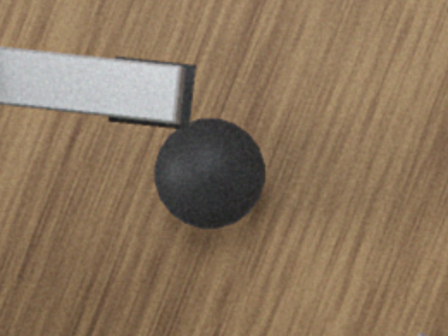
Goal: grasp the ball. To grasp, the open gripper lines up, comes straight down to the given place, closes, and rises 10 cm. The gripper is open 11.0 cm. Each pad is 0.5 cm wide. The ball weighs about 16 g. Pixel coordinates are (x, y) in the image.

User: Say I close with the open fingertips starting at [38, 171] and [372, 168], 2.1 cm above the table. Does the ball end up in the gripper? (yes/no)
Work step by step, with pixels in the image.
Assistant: Way in: clear.
The fingers overlap it by 1.6 cm from their tips.
Width at the pads: 3.5 cm
Once gripped, the pads press on it about 10° from head-on.
Weight: about 16 g
Center of mass: [210, 173], 0.1 cm horizontally from the middle of where it's gripped
The pads can hold that.
Answer: yes
